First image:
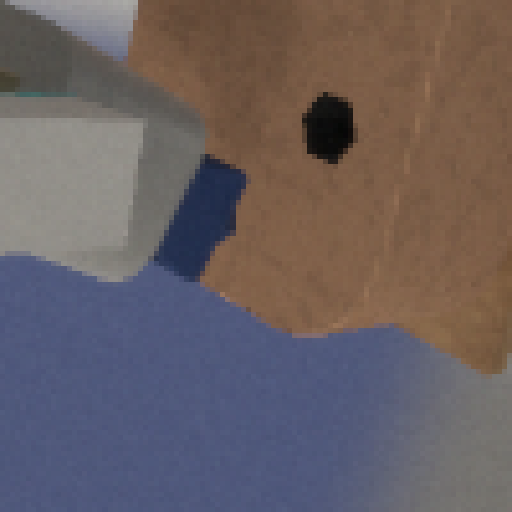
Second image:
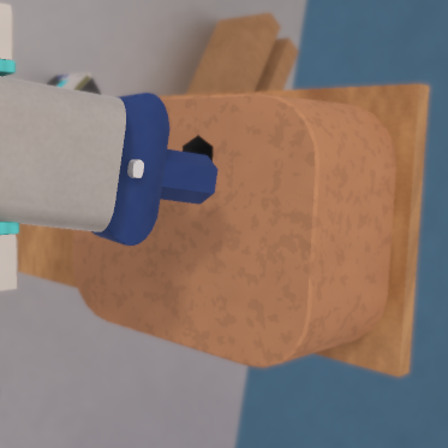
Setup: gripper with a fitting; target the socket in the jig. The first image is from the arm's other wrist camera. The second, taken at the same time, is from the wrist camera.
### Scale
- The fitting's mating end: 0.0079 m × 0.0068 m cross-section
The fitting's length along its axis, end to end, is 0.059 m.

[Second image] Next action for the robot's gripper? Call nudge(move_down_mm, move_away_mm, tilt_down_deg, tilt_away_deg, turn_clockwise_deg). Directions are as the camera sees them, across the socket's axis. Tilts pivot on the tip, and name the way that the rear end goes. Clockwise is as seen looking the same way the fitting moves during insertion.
nudge(-3.8, 11.2, 7, -19, -1)
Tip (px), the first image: (208, 218)
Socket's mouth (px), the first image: (328, 128)
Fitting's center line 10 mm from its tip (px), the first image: (156, 193)
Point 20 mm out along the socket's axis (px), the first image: (197, 123)
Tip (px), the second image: (205, 180)
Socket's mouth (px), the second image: (197, 157)
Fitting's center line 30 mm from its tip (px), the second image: (27, 154)
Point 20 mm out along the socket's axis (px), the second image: (118, 156)
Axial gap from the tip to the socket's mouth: 12 mm
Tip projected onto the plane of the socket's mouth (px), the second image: (248, 179)
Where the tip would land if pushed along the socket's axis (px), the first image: (281, 214)
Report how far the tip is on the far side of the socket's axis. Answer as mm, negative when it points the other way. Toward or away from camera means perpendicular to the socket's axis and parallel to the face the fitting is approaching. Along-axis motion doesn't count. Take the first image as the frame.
7
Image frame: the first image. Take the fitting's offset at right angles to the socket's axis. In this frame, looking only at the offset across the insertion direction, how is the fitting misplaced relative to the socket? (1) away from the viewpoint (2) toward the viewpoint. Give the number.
1
